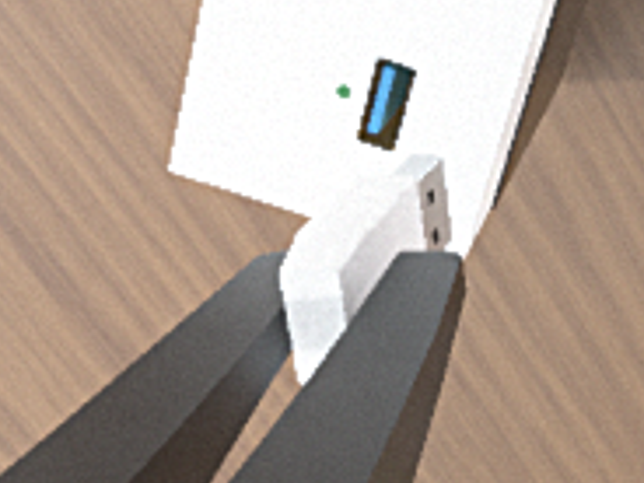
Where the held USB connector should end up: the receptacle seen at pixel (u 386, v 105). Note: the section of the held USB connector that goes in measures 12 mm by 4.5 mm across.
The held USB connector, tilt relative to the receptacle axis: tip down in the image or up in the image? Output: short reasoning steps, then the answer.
Tip at [431, 197]
30 mm back along its center line: [331, 313]
If it were straight, that would be at [352, 321]
The difference has a component of 7.9 px up in the image
At about 8.21 px/mm, that's 7.9 / 8.21 = 1.0 mm
Its rear end leans asin(1.0 / 30) = 2° that way, so its tip points down in the image
Answer: Down
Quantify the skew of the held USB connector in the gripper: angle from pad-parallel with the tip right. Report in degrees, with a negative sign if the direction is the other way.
4
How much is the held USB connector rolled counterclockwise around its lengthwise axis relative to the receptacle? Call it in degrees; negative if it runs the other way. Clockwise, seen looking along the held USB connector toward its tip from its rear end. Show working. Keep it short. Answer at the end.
Across its tip, its midline runs from [414, 196] to [449, 197]
Matched to the receptacle, that would run from [415, 190] to [448, 203]
So it's rolled about 21° counterclockwise
Answer: 21
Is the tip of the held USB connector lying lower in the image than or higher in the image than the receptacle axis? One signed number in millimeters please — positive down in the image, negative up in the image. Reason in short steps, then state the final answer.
Tip at [431, 197], receptacle at [386, 105]
Gap along the axis ≈ 7.5 mm
Pushed straight in, it lands at [447, 172]
Its miss has a component of 67.6 px down in the image
Scale that way ≈ 7.03 px/mm
Offset = 67.6 / 7.03 = 9.6 mm
Answer: 9.6
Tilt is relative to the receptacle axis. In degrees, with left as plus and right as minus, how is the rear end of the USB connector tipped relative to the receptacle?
+4°
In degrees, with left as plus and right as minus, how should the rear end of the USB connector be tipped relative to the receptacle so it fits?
-4°
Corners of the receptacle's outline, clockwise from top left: [377, 55], [417, 69], [394, 153], [355, 140]
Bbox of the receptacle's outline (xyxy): [355, 55, 417, 153]
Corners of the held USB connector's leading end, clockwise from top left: [409, 153], [443, 154], [454, 240], [420, 238]
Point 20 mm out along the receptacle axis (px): [331, 170]
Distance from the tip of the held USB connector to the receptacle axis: 11.8 mm
